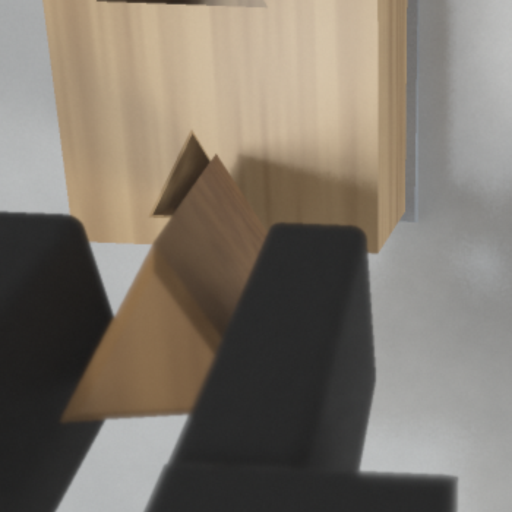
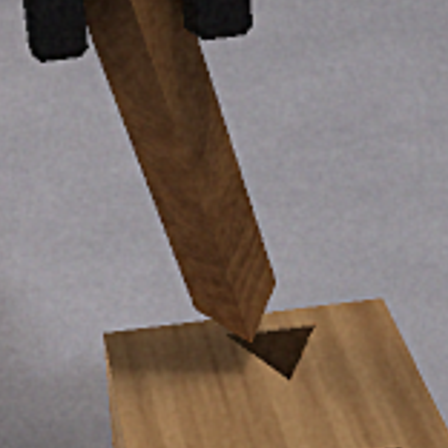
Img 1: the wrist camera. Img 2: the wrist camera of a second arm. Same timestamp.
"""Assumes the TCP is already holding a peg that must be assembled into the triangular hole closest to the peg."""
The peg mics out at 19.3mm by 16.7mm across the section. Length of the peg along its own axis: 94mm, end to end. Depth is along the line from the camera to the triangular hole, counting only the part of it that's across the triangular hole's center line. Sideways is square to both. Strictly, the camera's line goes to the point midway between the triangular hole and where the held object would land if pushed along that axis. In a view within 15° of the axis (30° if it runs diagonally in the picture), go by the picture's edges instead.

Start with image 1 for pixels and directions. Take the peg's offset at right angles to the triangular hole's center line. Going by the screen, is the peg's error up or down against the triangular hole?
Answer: The error is down on the screen.
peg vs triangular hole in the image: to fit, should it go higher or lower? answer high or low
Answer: high
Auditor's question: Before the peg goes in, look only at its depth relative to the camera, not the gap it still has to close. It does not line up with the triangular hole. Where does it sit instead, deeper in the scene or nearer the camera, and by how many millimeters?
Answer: Nearer the camera, 5.9 mm
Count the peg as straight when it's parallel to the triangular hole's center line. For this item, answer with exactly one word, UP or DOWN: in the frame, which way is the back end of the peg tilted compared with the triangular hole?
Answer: DOWN
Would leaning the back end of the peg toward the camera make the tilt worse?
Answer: Yes
